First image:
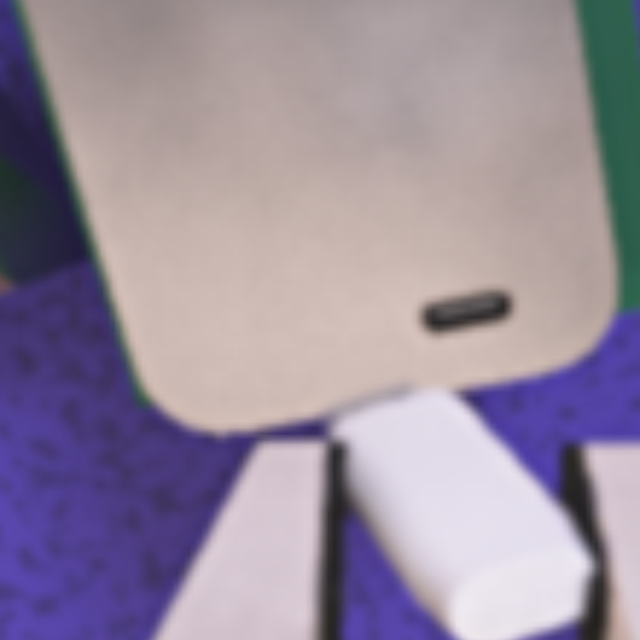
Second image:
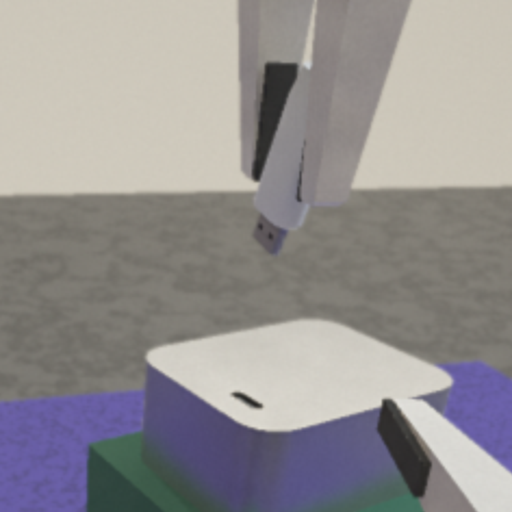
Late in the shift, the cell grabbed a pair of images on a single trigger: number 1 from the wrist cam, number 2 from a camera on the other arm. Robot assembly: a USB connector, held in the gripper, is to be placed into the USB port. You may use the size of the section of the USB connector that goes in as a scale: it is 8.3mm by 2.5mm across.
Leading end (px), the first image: (370, 405)
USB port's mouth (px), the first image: (466, 312)
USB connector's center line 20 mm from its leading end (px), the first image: (451, 507)
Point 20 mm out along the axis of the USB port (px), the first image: (475, 404)
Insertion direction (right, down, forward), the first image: [0.00, -0.51, 0.86]
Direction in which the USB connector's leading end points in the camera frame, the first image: [-0.30, -0.43, 0.85]
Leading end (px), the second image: (265, 245)
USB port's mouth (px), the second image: (247, 400)
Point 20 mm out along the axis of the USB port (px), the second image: (258, 309)
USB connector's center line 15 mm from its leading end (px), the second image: (290, 176)
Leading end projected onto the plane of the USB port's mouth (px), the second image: (248, 380)
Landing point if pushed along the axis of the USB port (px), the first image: (372, 265)
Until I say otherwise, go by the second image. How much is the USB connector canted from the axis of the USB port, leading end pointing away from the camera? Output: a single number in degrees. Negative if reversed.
+13
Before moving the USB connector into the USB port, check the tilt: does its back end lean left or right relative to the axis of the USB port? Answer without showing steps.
Right
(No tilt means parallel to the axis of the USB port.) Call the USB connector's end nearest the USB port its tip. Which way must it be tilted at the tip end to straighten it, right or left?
right
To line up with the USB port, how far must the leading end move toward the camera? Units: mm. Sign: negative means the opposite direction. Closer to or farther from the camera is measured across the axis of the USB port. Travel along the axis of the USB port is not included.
+10.3
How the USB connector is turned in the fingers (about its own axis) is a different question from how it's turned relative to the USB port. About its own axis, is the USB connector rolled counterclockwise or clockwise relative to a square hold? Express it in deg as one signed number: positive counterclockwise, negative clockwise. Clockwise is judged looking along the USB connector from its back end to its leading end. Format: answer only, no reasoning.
+12
